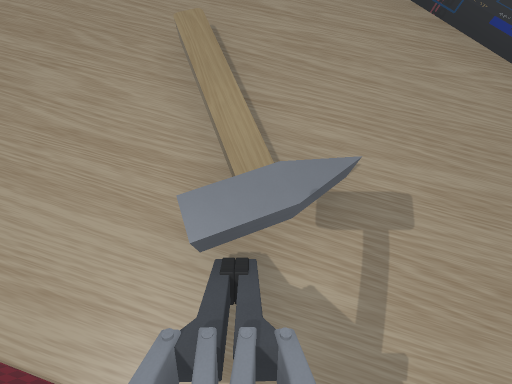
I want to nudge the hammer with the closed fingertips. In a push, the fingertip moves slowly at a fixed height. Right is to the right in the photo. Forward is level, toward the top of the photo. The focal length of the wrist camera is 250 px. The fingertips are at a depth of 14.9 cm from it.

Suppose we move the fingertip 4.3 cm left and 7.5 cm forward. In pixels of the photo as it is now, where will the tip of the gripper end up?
(178, 161)

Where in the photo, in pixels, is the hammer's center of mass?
(254, 188)

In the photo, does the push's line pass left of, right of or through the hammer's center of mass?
Left of it

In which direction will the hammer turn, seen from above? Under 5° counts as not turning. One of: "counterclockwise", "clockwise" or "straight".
clockwise
